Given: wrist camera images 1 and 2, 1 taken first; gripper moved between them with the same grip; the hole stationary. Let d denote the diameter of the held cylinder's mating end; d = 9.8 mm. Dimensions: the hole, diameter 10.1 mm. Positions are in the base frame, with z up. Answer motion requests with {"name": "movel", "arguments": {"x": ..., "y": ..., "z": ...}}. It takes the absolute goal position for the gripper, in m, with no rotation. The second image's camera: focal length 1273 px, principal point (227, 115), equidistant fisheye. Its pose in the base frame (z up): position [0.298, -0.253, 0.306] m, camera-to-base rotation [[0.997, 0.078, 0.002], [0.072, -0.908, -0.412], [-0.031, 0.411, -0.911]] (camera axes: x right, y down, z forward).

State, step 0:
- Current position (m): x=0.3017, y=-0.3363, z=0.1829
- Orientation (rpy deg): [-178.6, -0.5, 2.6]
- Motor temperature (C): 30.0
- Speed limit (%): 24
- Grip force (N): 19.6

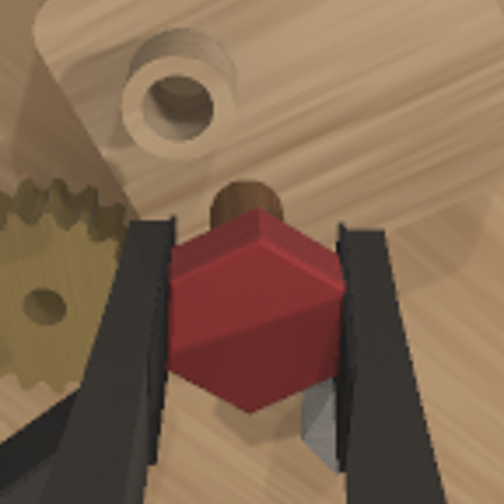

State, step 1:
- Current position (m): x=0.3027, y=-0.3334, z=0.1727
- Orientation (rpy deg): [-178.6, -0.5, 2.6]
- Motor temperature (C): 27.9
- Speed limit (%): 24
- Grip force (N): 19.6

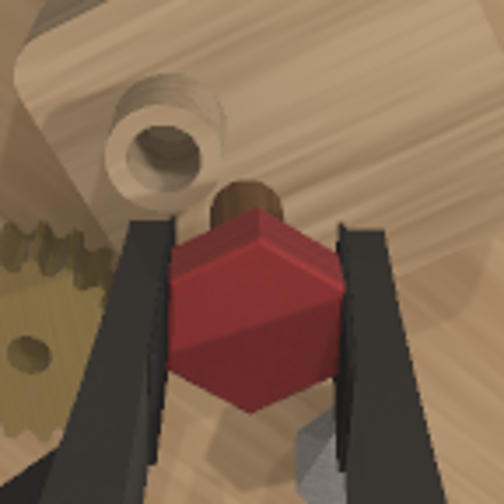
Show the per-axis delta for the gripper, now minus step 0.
x=0.0010, y=0.0029, z=-0.0102

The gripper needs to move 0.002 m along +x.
{"name": "movel", "arguments": {"x": 0.3047, "y": -0.3334, "z": 0.1727}}
